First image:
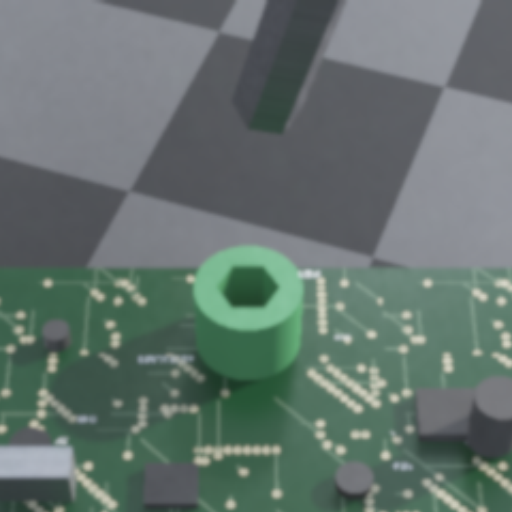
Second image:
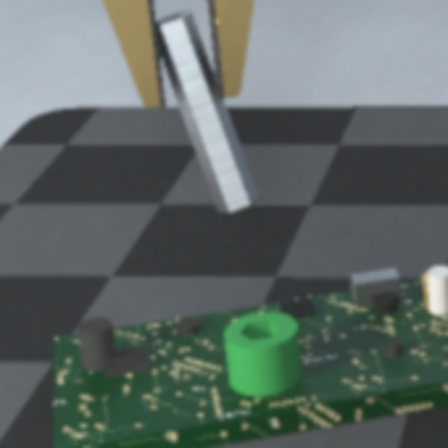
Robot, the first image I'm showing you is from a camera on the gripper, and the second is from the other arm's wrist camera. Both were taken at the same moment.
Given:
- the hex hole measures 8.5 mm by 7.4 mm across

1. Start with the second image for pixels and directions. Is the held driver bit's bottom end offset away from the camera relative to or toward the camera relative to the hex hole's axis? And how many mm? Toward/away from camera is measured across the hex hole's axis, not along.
toward, 2.4 mm
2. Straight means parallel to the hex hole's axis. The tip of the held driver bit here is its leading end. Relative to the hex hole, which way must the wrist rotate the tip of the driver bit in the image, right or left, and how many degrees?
Left, 14 degrees
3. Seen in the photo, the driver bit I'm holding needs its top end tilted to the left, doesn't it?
No
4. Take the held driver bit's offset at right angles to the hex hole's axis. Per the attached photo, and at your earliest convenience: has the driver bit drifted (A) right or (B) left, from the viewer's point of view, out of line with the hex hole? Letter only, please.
B
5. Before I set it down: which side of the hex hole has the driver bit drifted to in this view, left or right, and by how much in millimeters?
Left, 1.7 millimeters
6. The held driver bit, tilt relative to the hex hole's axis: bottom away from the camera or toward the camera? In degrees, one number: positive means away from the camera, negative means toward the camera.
-10
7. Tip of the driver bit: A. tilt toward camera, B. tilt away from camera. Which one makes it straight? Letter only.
B
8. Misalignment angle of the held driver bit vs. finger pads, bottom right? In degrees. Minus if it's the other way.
13
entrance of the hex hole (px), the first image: [248, 287]
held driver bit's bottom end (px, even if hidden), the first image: [264, 109]
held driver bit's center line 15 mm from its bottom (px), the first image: [298, 22]
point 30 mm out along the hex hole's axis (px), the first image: [249, 111]
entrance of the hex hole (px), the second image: [261, 329]
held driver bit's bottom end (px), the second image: [239, 206]
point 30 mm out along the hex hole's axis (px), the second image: [246, 192]
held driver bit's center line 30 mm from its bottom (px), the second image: [185, 60]
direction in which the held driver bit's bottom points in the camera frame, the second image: [0.30, 0.93, 0.20]
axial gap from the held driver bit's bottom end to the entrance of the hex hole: 28.3 mm
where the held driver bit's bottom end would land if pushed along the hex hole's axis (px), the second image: [253, 336]
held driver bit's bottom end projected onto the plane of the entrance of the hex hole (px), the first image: [261, 274]
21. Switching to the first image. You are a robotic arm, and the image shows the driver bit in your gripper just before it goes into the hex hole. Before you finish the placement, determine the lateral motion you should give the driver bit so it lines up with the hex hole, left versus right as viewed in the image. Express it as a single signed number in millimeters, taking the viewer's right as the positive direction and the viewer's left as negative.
-1.8 mm
